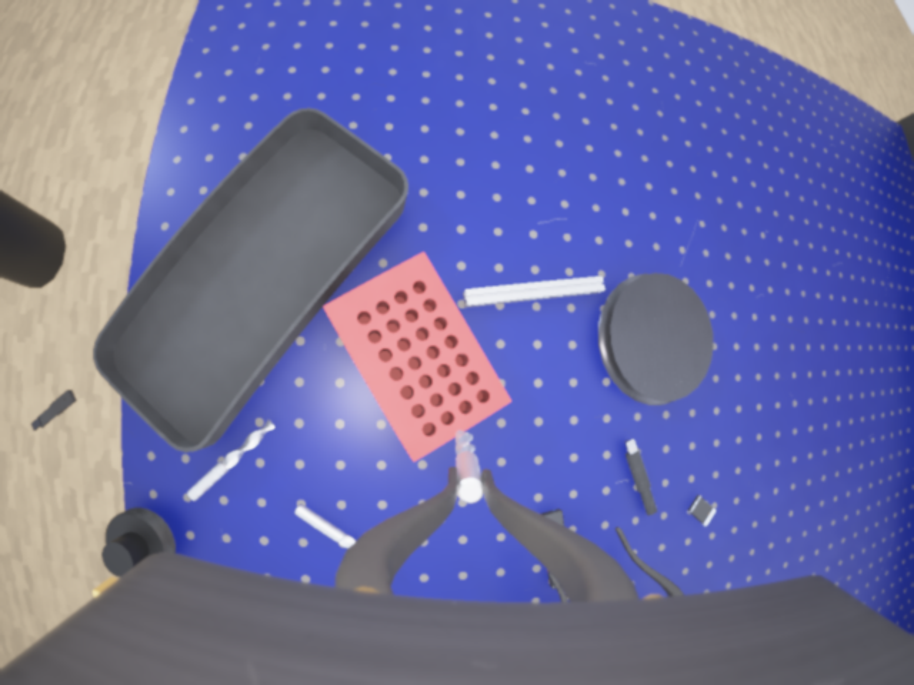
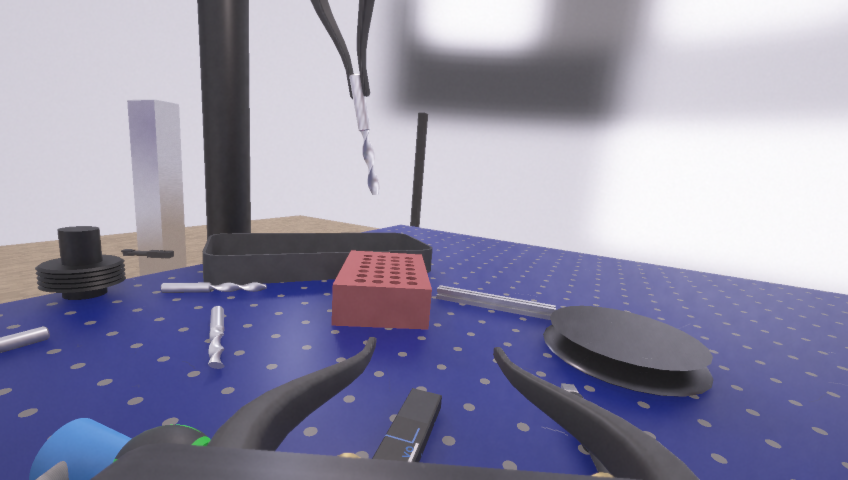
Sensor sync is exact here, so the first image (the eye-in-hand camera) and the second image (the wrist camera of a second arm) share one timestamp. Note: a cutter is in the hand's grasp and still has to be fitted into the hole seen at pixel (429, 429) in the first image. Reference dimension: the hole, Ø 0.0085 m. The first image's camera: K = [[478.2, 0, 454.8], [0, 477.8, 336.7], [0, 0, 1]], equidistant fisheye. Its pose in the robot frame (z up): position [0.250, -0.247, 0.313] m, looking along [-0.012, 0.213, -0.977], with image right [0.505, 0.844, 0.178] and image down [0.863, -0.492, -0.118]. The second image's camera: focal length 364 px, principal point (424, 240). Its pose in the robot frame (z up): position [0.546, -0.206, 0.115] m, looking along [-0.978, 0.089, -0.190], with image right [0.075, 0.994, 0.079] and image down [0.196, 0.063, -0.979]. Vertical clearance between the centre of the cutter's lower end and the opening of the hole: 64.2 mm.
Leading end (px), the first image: (463, 435)
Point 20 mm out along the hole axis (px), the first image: (433, 431)
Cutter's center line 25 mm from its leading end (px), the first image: (465, 449)
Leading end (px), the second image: (375, 194)
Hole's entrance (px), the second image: (360, 280)
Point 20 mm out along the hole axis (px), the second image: (361, 254)
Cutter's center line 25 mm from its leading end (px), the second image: (369, 158)
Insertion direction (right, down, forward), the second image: [-0.08, 0.98, 0.19]
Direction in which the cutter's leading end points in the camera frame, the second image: [0.13, 0.96, 0.23]
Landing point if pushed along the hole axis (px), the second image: (370, 282)
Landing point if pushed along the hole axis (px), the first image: (442, 426)
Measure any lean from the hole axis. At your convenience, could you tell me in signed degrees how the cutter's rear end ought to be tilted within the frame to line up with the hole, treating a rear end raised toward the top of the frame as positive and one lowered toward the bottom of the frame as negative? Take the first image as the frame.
+7.8°
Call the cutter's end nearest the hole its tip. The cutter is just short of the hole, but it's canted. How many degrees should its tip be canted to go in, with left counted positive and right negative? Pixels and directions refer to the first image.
+9.7°
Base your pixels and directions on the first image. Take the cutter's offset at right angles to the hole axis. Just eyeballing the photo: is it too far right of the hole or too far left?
It's too far right.
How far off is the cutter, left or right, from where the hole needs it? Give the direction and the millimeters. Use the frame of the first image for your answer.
8.1 mm right
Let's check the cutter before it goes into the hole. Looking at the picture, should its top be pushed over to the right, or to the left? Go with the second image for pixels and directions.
Right
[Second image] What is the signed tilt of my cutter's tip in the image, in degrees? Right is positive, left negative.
12.4°
